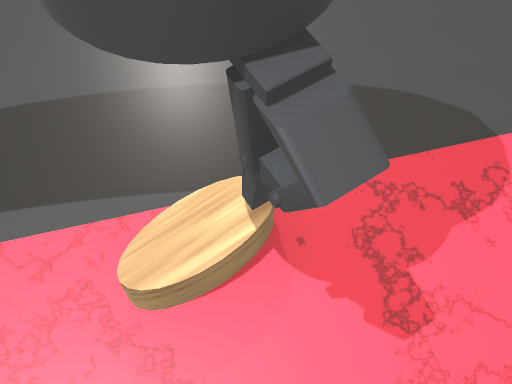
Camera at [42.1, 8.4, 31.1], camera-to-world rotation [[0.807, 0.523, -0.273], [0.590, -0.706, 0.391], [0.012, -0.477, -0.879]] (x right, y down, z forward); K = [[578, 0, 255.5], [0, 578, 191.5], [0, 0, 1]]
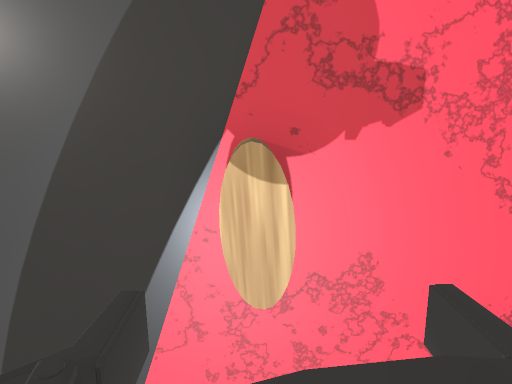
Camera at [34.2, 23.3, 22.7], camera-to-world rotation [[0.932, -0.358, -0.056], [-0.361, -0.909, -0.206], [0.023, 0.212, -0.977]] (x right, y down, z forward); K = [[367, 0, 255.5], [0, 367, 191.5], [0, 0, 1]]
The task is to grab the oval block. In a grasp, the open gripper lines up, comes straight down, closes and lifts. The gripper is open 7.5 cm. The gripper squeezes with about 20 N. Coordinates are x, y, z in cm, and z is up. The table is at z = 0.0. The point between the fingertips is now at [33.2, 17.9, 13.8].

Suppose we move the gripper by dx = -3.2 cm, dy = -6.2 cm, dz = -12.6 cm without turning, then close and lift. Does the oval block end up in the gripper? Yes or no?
No

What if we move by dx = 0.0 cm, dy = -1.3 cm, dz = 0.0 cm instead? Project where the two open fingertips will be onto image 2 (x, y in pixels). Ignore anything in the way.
[167, 360] and [438, 353]

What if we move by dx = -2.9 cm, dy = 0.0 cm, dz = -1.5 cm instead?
[74, 325] and [313, 320]

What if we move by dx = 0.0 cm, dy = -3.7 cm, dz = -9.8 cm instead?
[223, 278] and [359, 275]

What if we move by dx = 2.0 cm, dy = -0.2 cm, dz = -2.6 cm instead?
[225, 264] and [447, 259]

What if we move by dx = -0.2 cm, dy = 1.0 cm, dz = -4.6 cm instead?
[163, 235] and [356, 231]
